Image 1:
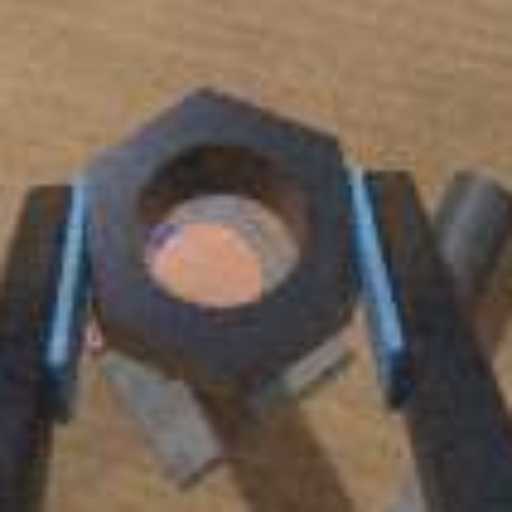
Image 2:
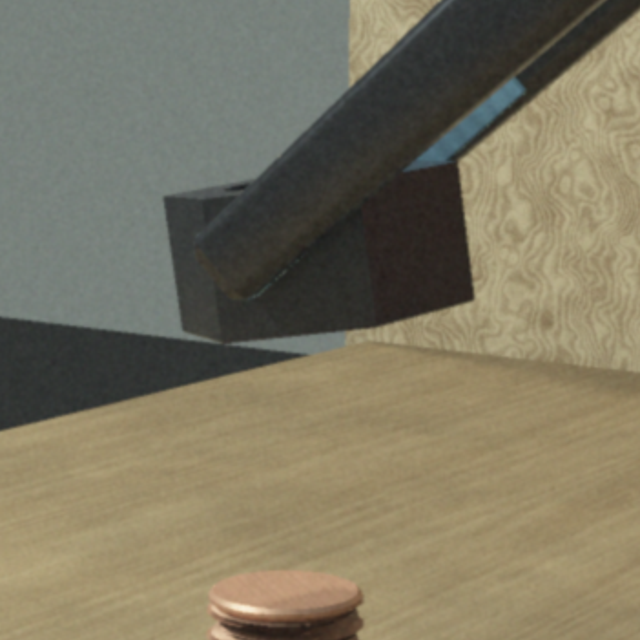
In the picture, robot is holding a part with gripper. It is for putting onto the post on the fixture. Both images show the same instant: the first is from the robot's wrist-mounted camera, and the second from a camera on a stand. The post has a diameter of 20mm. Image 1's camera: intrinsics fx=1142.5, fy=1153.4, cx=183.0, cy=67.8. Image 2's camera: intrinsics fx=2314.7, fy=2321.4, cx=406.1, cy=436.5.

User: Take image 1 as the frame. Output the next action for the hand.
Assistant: Tilt the part's upper end 8.5° toward the bottom of the picture, pivoting on its bottom. Shift the part 2.6 mm left and 4.2 mm toward the top of the picture. Then slide it straight on.

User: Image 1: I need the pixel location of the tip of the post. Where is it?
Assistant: (207, 279)

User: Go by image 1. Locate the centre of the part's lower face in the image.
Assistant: (221, 267)

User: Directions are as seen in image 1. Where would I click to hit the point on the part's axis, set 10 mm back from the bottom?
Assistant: (220, 241)

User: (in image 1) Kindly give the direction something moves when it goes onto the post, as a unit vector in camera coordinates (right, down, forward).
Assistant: [0.04, 0.34, 0.94]

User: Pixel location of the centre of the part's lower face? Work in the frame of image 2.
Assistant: (327, 317)

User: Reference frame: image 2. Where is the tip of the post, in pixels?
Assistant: (285, 589)

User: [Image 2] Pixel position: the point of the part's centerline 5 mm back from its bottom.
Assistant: (321, 276)

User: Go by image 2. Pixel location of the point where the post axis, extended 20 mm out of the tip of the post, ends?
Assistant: (287, 432)

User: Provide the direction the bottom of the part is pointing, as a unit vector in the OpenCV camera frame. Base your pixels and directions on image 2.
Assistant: [0.13, 0.98, 0.17]

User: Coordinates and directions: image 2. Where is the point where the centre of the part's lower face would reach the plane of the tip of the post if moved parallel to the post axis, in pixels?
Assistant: (324, 587)

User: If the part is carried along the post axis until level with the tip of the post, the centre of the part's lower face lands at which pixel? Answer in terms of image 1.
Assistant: (223, 306)

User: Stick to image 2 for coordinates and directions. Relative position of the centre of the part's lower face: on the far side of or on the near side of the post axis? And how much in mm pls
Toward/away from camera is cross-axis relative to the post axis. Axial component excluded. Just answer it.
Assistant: far side, 1.2 mm
